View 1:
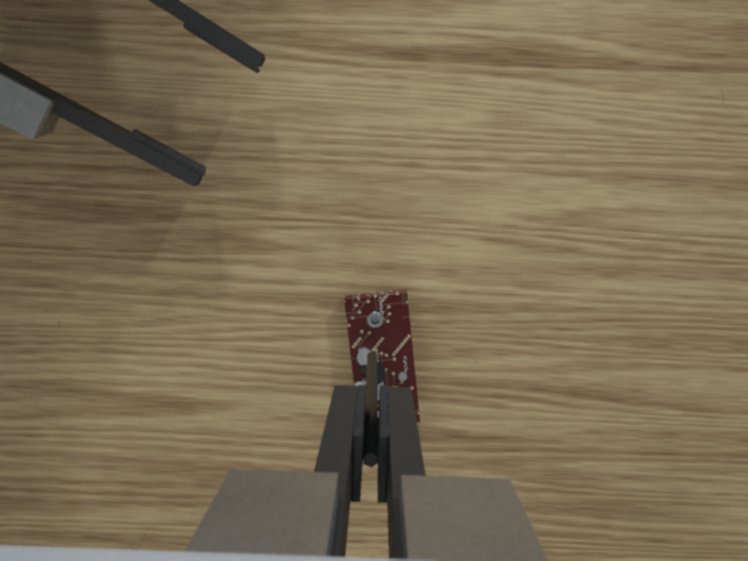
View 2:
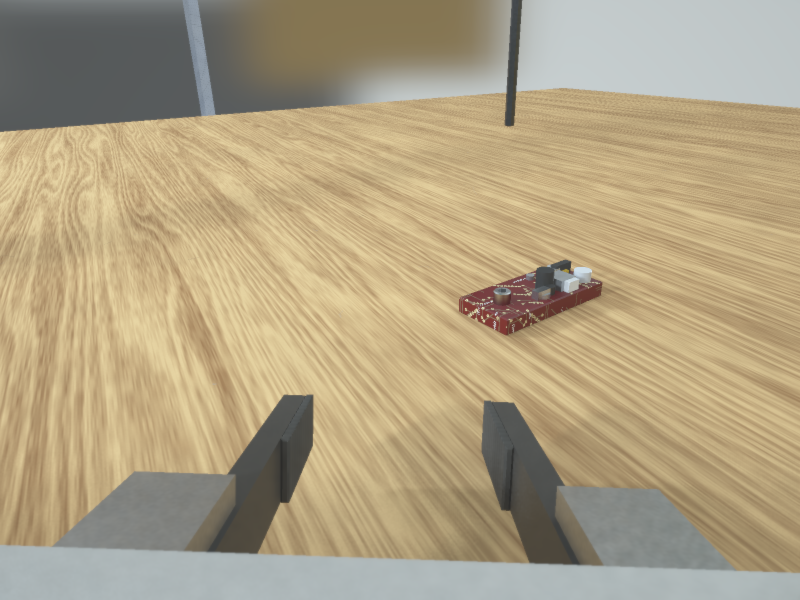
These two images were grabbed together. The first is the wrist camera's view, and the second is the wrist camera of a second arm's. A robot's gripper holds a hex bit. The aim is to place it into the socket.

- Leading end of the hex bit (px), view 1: (372, 356)
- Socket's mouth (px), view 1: (375, 320)
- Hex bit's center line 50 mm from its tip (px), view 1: (371, 413)
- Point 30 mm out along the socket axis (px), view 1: (374, 336)
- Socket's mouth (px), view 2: (502, 290)
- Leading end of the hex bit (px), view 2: (509, 125)
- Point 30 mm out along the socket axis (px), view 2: (506, 219)
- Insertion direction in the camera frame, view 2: [0.03, 0.91, 0.42]
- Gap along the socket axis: 65.4 mm
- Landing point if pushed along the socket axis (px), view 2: (500, 292)
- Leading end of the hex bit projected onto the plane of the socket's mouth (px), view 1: (373, 316)
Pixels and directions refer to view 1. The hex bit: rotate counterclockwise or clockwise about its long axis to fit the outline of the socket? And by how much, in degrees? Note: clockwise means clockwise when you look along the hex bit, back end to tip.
Hard to tell from this view: probably between 17.0 deg clockwise and 13.0 deg counterclockwise. A closer look or another angle would help.
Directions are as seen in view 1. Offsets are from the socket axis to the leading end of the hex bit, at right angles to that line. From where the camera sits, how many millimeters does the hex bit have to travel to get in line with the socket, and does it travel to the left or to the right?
0.7 mm, to the right
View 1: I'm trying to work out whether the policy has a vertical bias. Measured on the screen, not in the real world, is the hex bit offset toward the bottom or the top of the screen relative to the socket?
Top
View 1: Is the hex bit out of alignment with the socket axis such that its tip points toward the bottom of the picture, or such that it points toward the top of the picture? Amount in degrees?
Up, 0.8 deg
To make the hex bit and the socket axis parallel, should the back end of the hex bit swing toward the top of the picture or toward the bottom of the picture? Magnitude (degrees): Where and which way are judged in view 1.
Up, 0.8 deg
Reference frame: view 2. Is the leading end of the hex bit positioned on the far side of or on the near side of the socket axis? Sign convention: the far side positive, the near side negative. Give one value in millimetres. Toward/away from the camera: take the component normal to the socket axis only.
-1.7
